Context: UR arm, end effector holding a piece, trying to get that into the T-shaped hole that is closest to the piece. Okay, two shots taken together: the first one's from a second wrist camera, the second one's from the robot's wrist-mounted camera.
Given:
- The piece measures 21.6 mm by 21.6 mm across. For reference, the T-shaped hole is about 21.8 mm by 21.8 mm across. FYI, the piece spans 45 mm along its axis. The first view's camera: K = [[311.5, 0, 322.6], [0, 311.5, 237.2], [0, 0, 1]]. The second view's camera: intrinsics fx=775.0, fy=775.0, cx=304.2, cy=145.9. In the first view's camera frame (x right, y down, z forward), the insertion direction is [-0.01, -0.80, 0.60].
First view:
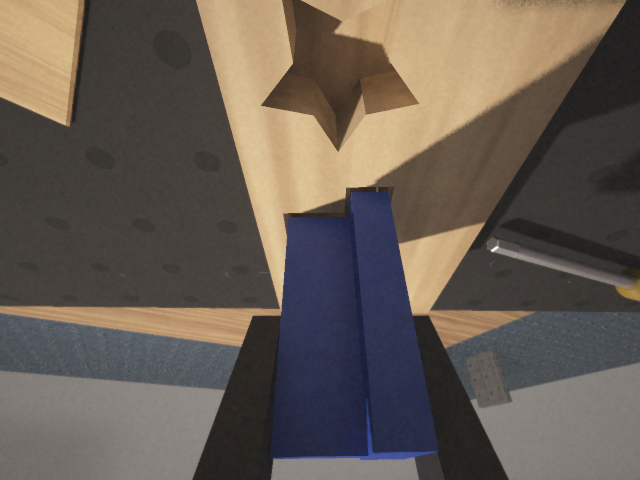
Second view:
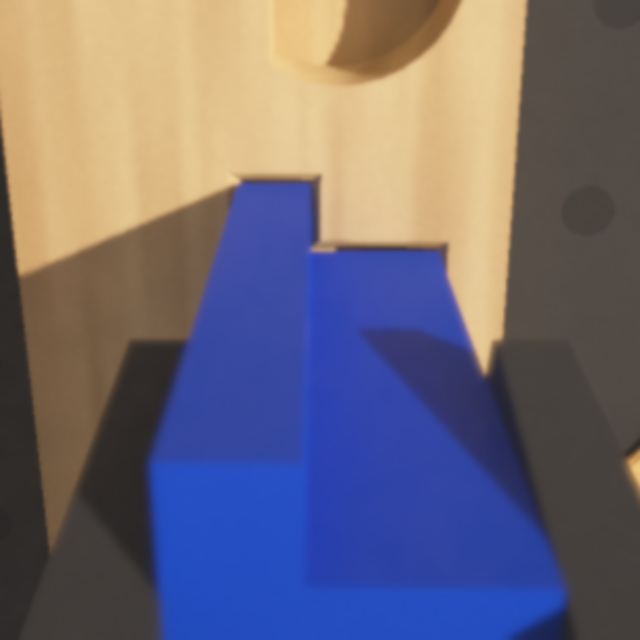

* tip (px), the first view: (335, 225)
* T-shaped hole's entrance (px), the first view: (335, 224)
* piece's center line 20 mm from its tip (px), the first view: (338, 303)
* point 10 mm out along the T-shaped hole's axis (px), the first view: (337, 259)
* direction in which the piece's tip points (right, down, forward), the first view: [-0.01, -0.79, 0.61]
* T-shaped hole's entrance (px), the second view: (338, 276)
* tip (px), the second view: (338, 276)
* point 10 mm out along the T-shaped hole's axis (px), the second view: (341, 320)
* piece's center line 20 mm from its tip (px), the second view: (345, 377)
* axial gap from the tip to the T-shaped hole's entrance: 0.2 mm
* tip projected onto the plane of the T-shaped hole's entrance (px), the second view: (338, 275)
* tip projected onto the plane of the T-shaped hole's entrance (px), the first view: (335, 224)
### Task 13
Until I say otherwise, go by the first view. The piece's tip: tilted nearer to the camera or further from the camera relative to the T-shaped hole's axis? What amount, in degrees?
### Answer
0°
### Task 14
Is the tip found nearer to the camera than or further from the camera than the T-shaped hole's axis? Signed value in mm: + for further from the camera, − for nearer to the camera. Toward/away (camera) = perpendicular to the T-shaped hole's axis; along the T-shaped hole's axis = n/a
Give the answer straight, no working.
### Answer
0.1
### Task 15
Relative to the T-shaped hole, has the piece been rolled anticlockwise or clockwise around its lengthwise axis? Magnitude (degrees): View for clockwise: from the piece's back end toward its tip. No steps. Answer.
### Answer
0°
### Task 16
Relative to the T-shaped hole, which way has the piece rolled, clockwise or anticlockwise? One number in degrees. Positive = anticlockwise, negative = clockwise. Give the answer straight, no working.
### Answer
0
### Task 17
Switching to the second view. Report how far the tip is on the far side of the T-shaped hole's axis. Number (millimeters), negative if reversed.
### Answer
-0.1
